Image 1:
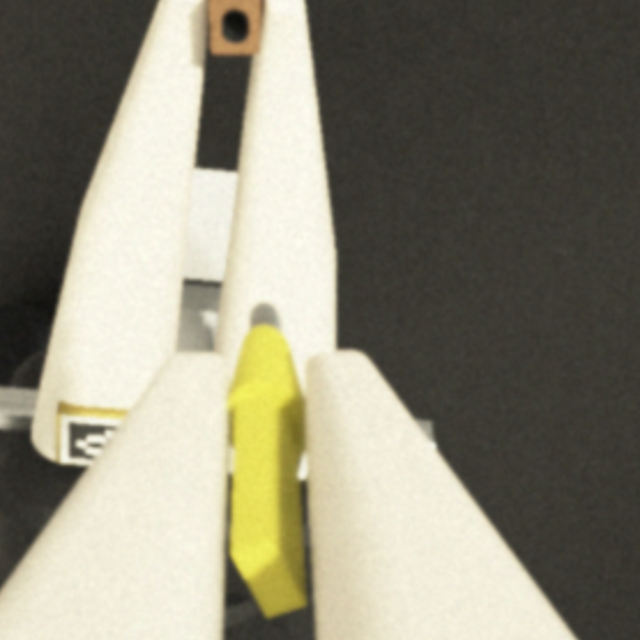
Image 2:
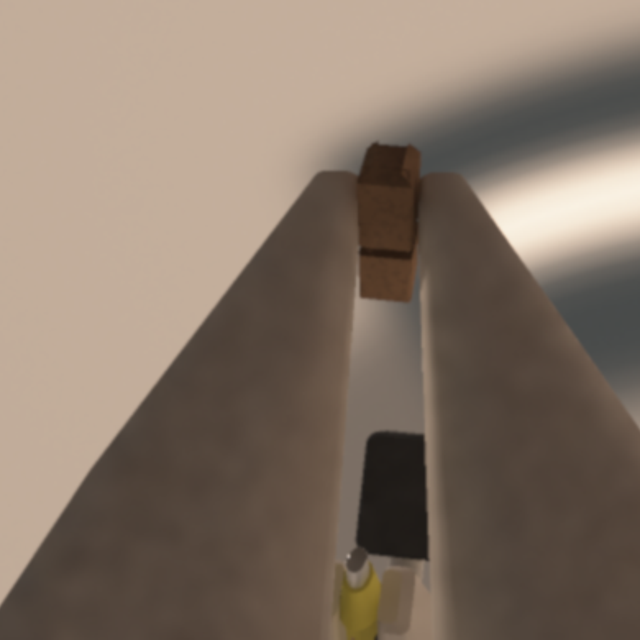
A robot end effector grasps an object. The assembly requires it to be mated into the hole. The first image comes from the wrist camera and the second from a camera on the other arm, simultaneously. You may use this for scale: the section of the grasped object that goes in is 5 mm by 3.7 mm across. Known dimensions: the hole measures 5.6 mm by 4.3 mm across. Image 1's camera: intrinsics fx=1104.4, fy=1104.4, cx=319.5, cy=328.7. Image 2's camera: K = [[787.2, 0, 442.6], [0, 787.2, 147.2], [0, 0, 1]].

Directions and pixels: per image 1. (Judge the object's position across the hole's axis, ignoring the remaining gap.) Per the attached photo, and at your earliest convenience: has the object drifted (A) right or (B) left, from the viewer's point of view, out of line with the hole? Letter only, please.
A
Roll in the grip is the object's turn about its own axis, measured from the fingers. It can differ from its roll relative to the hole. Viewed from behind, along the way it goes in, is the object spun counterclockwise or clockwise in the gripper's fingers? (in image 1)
counterclockwise
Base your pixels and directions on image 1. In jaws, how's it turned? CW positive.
-22°
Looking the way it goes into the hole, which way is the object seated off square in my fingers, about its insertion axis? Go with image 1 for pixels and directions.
Counterclockwise
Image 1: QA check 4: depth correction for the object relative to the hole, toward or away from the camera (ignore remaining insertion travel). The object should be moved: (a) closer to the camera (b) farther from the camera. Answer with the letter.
a
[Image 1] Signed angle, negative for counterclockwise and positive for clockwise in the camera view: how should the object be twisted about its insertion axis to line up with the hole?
22°
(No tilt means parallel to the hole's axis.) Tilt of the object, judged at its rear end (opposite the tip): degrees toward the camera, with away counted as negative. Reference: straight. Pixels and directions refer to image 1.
8°
